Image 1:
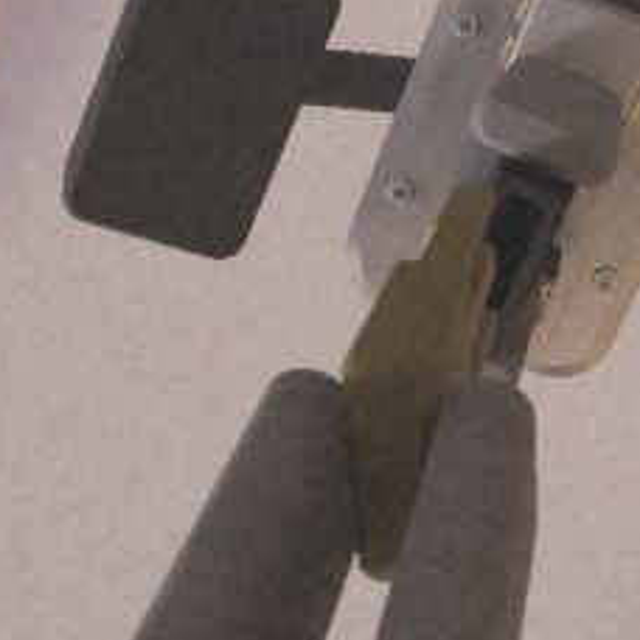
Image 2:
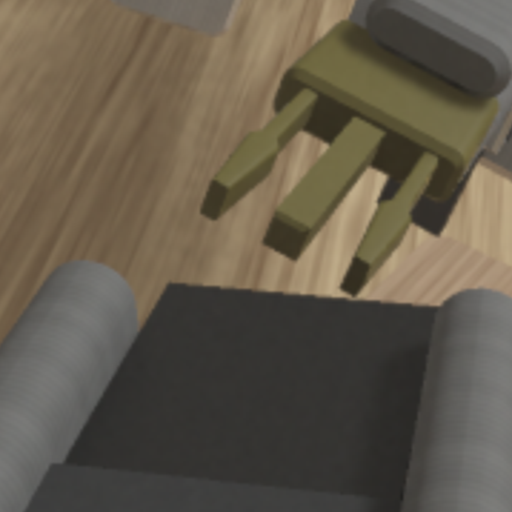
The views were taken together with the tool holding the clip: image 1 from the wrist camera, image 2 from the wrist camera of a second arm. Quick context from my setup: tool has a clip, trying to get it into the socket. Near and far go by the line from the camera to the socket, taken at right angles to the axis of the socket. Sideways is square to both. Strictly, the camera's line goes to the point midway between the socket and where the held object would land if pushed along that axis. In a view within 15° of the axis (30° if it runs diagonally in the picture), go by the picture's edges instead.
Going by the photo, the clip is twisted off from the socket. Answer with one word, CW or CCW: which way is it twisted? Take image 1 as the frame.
CCW

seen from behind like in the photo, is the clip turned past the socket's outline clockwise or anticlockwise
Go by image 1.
anticlockwise

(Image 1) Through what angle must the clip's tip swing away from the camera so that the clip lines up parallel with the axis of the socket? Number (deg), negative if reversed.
+9

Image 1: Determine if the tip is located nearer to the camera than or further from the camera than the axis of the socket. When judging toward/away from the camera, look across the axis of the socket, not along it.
nearer

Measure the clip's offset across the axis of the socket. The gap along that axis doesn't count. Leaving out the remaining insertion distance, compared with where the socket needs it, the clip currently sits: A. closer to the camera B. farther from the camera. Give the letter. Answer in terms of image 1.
A
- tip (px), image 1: (476, 255)
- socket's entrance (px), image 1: (495, 270)
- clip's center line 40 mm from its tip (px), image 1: (395, 468)
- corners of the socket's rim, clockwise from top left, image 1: (506, 190), (547, 207), (485, 347), (446, 331)
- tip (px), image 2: (283, 238)
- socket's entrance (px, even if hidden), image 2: (306, 334)
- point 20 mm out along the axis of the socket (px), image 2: (351, 217)
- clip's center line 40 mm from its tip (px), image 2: (408, 83)
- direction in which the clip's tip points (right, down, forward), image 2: [-0.28, 0.37, -0.89]
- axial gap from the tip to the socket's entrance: 11 mm
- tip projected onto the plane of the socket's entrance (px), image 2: (253, 304)
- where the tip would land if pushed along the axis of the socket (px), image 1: (489, 229)
